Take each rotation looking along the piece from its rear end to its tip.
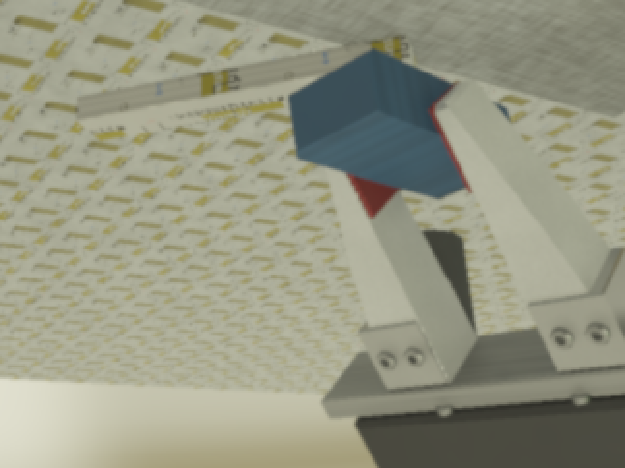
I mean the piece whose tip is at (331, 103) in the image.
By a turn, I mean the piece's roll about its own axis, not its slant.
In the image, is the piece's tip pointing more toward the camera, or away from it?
Toward
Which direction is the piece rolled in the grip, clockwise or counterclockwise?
Clockwise
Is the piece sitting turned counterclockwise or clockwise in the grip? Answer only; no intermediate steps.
Clockwise
